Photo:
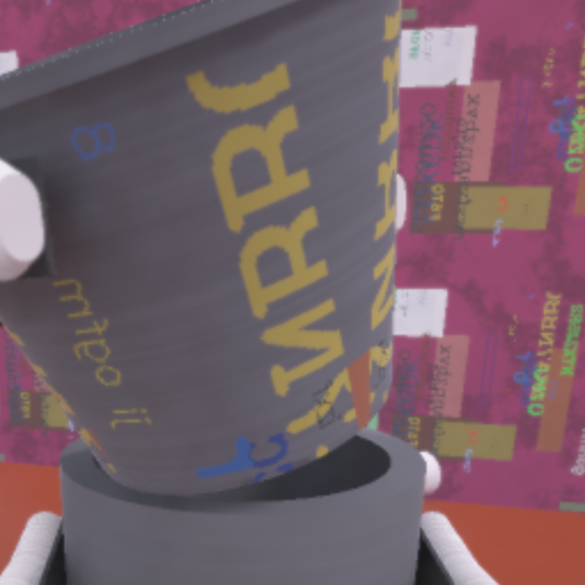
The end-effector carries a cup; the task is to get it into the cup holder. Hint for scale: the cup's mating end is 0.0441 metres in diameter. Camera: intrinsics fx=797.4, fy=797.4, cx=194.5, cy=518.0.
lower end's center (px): (240, 408)
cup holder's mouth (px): (240, 452)
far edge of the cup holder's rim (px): (241, 418)
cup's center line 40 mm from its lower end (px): (152, 120)
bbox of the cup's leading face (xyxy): [100, 339, 391, 494]
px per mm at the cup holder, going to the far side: 1.7
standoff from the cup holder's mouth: 9 mm
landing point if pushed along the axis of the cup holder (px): (239, 465)
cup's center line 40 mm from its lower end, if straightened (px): (246, 104)

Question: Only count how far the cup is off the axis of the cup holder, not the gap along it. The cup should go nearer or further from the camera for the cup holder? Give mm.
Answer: Further, 7 mm.

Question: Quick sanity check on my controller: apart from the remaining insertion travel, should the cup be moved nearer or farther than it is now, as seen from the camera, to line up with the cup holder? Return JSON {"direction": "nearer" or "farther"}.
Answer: {"direction": "farther"}

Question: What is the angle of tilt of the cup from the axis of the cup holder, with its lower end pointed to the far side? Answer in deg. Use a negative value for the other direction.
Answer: 14

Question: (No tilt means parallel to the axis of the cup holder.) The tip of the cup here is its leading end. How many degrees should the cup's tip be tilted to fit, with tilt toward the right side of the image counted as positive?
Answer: -16°
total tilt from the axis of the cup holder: 21 degrees
